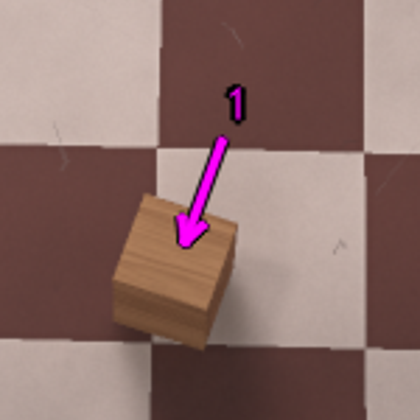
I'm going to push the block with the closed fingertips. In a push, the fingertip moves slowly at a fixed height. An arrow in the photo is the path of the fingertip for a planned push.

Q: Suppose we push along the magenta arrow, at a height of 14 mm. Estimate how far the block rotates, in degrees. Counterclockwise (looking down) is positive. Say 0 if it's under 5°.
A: 0
